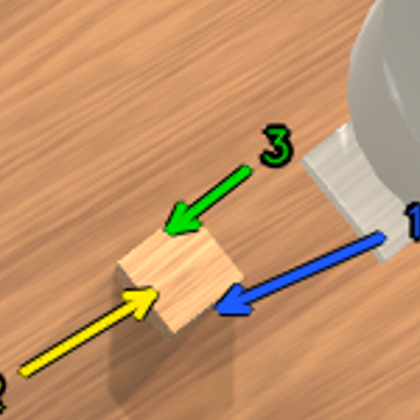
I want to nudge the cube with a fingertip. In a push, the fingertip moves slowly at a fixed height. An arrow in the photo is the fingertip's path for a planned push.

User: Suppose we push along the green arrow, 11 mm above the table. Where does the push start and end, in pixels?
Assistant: From (246, 170) to (171, 229)

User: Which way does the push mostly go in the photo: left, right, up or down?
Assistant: left

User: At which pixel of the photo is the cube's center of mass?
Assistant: (177, 275)

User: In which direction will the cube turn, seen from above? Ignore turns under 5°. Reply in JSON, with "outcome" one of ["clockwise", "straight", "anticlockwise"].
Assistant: {"outcome": "anticlockwise"}
